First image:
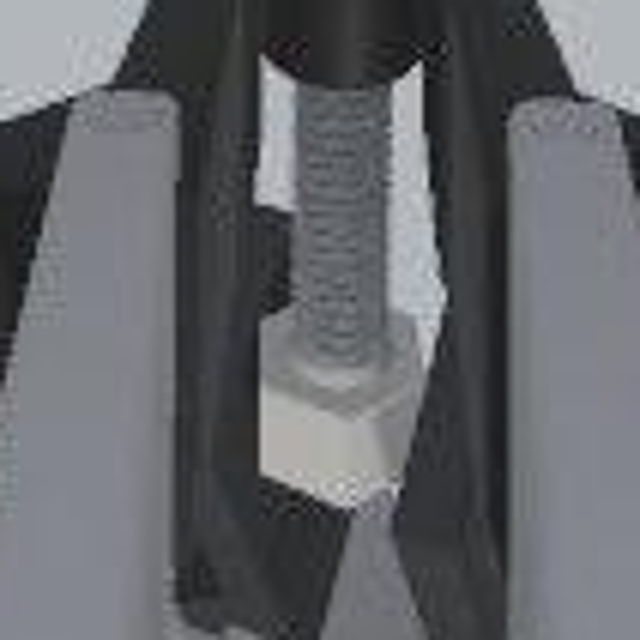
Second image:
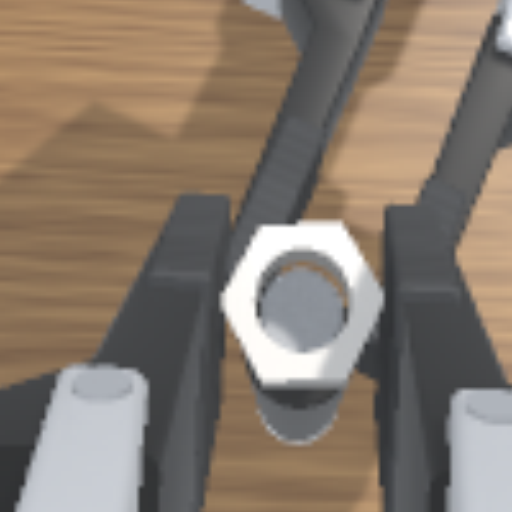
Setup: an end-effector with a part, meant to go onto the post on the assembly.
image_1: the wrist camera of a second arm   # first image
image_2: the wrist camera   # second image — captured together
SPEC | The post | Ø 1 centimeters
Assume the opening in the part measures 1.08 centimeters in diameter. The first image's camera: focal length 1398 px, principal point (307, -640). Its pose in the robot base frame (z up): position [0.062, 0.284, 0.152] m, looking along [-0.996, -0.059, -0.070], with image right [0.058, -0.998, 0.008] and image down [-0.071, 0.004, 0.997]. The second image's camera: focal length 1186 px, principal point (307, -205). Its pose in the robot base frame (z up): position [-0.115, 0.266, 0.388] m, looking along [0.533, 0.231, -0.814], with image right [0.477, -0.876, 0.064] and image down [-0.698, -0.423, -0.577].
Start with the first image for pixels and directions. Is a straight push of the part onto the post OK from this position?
Yes. It's lined up and straight, so guide it straight on.
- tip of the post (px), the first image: (340, 338)
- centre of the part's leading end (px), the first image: (340, 348)
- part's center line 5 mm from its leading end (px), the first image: (339, 397)
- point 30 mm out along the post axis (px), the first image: (337, 634)
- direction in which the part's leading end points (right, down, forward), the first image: [0.01, -1.00, -0.02]
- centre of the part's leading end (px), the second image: (302, 310)
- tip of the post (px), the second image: (301, 312)
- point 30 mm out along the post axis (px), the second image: (303, 267)
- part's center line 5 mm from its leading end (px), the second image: (302, 304)
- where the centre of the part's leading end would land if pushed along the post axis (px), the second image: (302, 311)
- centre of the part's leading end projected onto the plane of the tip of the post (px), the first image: (340, 339)
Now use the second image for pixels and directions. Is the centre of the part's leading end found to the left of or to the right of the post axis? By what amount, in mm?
0 mm
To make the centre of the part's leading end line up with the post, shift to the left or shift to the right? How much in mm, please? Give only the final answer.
0 mm
